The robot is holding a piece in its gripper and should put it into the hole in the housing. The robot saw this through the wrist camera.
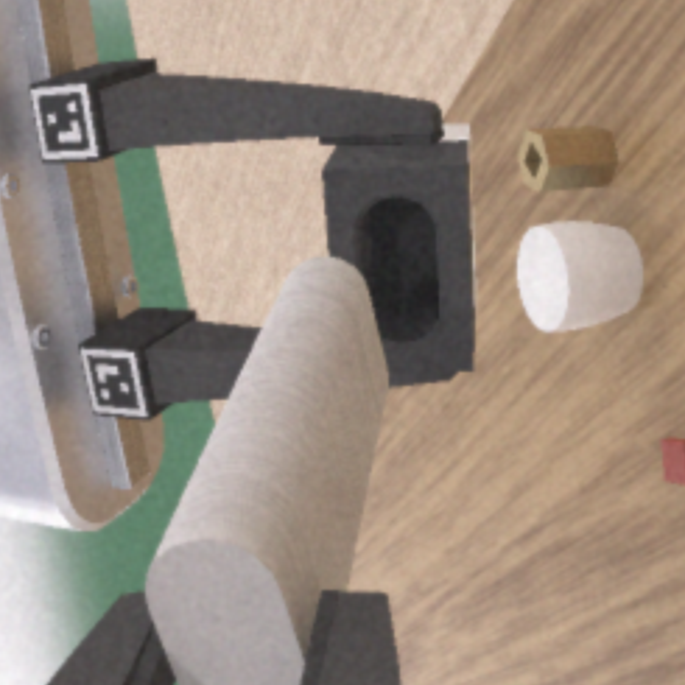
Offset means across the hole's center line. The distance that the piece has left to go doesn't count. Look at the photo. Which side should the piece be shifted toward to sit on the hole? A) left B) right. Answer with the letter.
B
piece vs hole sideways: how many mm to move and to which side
7 mm, right
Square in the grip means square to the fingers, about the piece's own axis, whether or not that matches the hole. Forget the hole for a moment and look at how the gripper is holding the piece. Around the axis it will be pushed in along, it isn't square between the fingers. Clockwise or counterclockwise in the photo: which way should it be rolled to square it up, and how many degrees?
clockwise, 9.0 degrees
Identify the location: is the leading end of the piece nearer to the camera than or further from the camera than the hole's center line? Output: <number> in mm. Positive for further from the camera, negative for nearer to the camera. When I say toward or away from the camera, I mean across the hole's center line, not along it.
3
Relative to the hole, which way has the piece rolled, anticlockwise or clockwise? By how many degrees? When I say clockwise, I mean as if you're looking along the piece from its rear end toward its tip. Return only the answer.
9.0° anticlockwise
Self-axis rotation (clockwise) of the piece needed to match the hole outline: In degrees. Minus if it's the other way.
9.0
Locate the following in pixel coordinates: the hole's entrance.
[399, 273]
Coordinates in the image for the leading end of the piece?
[336, 338]
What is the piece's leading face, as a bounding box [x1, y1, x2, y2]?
[284, 256, 388, 417]
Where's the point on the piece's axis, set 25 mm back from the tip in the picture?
[313, 407]
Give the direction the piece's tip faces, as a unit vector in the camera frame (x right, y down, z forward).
[0.02, -0.45, 0.89]
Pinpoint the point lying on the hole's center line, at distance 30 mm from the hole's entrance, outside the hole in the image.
[384, 336]
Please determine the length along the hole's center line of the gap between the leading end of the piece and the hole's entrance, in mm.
30
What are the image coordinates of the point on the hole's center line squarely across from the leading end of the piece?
[384, 336]
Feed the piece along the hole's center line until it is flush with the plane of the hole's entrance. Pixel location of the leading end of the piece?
[357, 275]
